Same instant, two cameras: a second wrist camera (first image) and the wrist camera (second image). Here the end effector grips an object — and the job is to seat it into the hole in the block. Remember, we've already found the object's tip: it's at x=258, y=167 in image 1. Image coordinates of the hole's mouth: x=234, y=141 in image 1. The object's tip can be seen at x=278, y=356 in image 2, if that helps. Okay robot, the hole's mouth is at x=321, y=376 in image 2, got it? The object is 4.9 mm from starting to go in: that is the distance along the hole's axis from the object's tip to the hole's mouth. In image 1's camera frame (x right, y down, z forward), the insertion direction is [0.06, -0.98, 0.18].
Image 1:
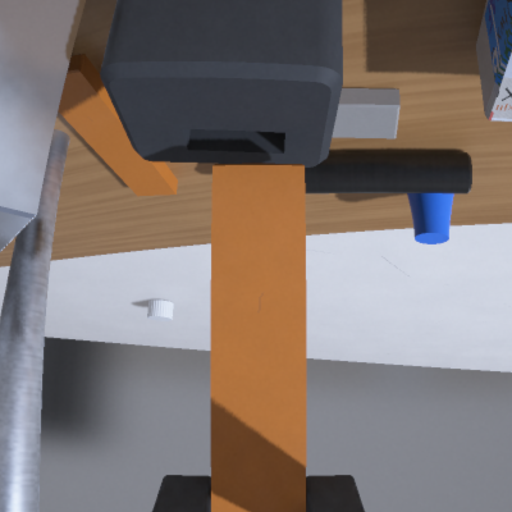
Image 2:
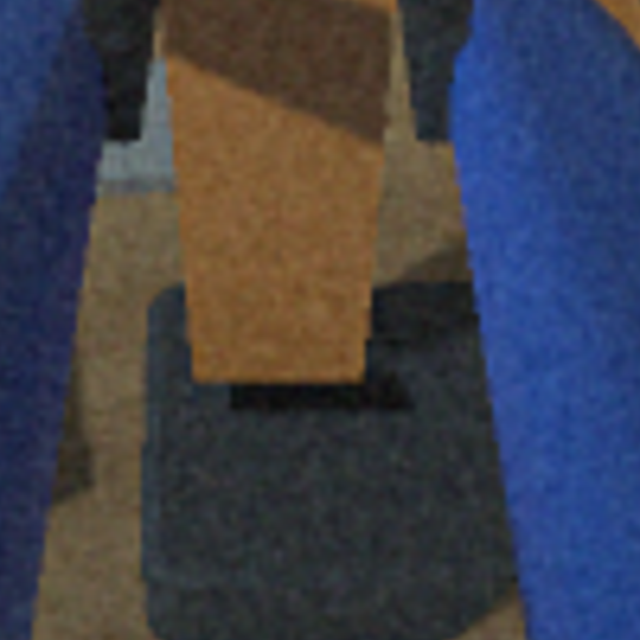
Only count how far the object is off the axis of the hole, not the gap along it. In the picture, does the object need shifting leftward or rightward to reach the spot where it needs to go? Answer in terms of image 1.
It needs shifting leftward.
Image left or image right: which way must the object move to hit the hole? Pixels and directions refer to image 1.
Image left
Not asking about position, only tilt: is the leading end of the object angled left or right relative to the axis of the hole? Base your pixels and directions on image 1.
Left
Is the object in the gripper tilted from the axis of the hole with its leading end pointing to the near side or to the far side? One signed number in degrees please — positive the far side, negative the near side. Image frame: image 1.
-7
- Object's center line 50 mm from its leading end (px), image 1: x=258, y=463
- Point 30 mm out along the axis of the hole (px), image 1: x=221, y=308
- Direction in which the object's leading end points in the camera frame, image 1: [0.00, -1.00, 0.06]
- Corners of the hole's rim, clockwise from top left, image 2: x=230, y=339, x=410, y=338, x=415, y=411, x=230, y=412
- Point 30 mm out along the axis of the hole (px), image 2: x=353, y=253
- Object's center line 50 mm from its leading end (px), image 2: x=278, y=23
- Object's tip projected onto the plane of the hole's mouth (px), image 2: x=275, y=373
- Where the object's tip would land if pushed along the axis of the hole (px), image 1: x=260, y=143
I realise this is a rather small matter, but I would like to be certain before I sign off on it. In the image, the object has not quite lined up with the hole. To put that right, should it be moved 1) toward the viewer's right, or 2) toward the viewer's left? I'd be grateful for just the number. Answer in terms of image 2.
1
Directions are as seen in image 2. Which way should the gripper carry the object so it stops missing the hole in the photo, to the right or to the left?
It should carry it to the right.
